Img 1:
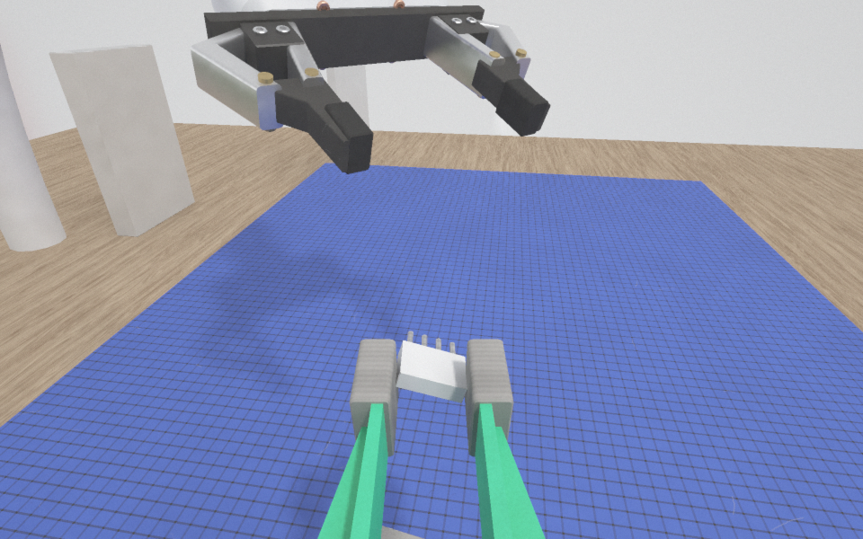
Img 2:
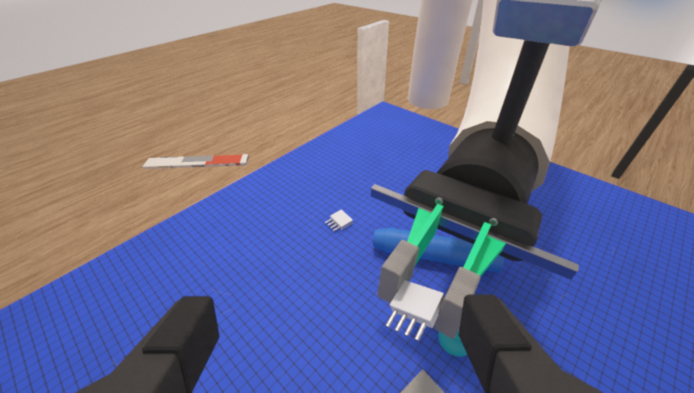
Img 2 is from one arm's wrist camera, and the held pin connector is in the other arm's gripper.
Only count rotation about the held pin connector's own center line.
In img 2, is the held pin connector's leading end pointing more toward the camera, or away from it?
toward
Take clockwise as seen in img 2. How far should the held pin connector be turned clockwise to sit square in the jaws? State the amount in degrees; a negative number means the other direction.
18
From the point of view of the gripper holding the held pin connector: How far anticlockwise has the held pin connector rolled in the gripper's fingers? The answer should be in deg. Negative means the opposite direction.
-18
